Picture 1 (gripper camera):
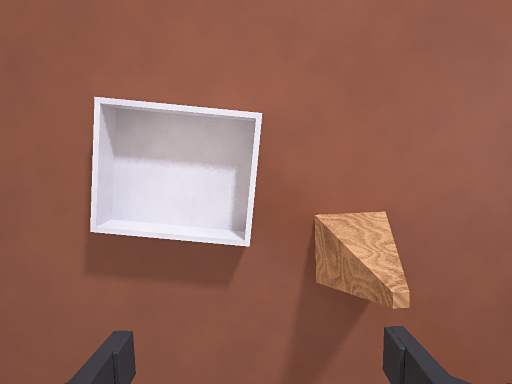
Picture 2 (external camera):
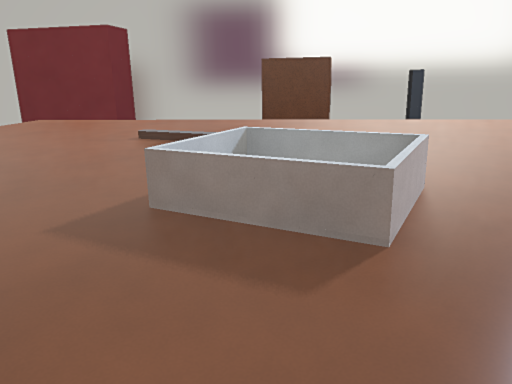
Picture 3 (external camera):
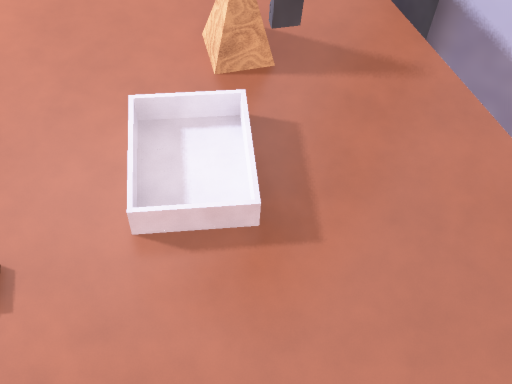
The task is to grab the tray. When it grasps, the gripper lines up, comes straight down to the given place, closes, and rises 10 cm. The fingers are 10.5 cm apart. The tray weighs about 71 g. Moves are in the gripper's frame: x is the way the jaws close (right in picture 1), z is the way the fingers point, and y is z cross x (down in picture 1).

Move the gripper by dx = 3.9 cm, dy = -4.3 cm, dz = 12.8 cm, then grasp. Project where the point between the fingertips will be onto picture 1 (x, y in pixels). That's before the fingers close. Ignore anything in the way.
[305, 200]

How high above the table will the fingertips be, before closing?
1.0 cm

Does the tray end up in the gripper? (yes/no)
yes

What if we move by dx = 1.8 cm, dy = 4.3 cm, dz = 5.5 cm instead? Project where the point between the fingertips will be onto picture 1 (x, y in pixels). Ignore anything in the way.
[289, 361]

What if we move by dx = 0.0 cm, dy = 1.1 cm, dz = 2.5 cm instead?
[258, 340]
